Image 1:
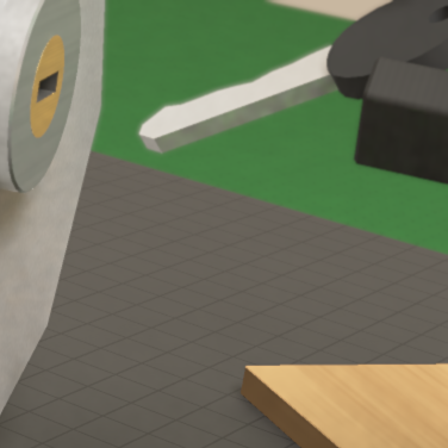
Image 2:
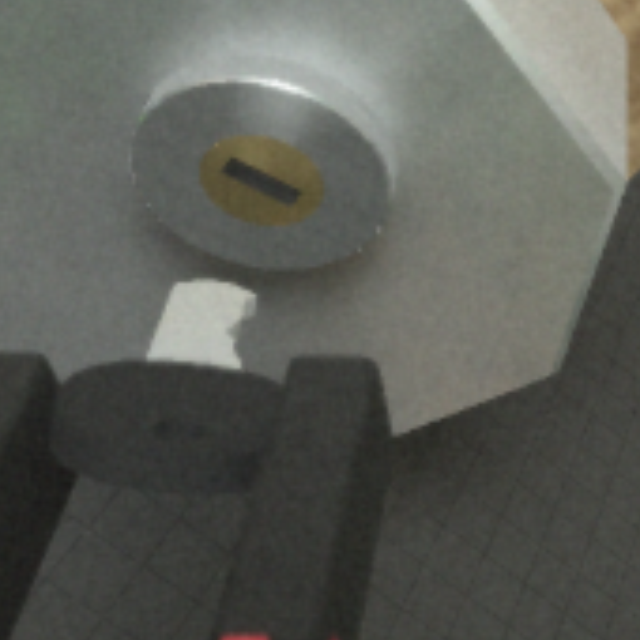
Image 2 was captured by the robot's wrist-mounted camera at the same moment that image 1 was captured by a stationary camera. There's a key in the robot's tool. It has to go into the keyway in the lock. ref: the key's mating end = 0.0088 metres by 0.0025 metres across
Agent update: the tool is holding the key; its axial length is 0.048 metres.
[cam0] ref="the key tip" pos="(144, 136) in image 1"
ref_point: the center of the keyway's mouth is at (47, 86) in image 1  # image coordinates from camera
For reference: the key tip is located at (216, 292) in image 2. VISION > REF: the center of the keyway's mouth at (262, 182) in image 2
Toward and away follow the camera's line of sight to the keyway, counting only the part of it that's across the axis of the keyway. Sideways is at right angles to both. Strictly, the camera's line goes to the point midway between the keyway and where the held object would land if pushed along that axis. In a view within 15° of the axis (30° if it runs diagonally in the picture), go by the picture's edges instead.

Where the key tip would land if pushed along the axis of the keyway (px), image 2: (247, 204)
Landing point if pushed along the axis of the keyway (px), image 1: (43, 116)
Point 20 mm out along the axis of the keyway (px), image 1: (184, 112)
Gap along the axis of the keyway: 15 mm
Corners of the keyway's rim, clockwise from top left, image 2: (231, 155), (303, 191), (291, 207), (219, 172)

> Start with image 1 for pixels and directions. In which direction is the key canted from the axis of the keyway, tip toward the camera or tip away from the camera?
Away

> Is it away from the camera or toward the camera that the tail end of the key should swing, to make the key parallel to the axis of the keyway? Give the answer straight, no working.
Away

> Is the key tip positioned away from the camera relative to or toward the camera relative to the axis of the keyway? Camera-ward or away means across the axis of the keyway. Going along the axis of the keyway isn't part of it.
Away
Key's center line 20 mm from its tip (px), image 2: (201, 350)
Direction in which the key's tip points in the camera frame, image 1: [-0.80, 0.27, 0.54]

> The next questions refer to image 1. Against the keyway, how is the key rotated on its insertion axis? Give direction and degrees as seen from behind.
Anticlockwise 20.6°

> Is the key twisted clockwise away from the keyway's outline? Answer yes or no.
No
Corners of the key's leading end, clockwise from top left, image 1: (142, 124), (150, 138), (147, 148), (138, 134)

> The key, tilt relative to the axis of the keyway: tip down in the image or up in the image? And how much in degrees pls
29.0° down

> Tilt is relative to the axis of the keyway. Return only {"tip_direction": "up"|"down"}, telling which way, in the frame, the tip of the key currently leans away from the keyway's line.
{"tip_direction": "down"}

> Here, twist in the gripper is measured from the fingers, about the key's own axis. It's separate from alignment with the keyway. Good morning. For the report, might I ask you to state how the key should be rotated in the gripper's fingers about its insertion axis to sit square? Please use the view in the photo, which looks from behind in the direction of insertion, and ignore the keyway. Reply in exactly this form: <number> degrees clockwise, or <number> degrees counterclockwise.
12.2 degrees counterclockwise

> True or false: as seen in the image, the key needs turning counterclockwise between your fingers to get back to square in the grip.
True
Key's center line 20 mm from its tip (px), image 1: (275, 88)
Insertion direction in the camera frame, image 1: [-0.92, -0.22, 0.32]

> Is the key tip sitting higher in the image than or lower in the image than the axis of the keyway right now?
Lower

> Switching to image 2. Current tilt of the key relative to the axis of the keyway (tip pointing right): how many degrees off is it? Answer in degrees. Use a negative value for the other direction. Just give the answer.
-1.6

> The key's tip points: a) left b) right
a
